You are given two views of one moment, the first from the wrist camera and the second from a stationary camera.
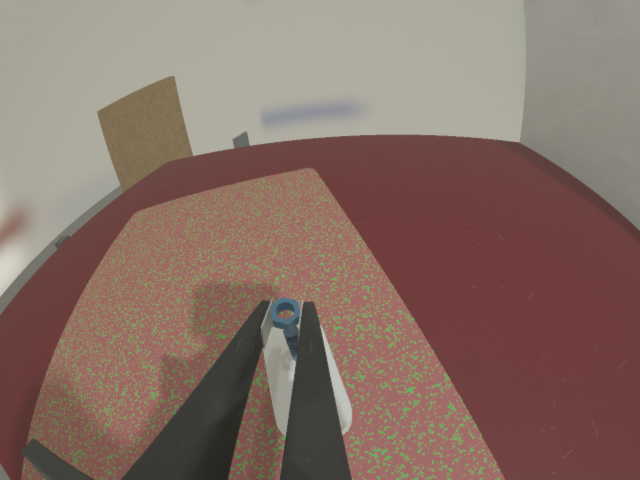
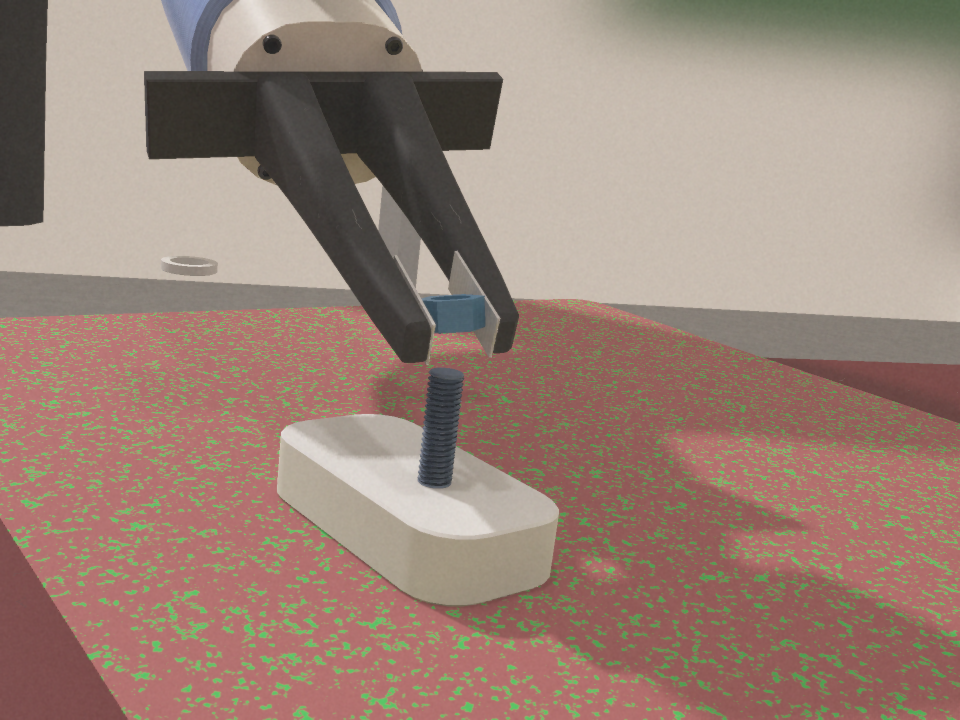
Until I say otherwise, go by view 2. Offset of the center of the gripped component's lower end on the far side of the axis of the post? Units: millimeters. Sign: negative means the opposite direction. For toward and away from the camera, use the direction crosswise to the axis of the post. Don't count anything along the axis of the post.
0

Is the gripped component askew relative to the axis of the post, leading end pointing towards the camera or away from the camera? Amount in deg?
towards, 5.7 deg
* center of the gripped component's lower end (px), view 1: [286, 317]
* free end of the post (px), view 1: [290, 330]
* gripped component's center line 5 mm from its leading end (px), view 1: [285, 312]
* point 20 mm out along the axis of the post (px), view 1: [282, 303]
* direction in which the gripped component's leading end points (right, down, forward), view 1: [-0.01, 0.71, 0.70]
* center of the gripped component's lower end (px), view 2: [452, 329]
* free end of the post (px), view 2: [446, 372]
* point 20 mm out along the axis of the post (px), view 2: [457, 281]
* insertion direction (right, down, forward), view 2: [-0.12, 0.96, 0.25]
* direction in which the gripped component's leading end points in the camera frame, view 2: [0.05, 0.99, 0.16]
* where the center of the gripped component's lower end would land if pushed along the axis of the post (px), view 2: [447, 372]
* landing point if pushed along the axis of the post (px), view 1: [290, 330]

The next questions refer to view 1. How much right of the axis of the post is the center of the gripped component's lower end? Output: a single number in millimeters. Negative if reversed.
0

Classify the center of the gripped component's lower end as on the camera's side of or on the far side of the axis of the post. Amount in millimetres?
0 mm

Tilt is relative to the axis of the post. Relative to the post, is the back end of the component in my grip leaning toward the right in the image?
Yes

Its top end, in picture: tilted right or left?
right
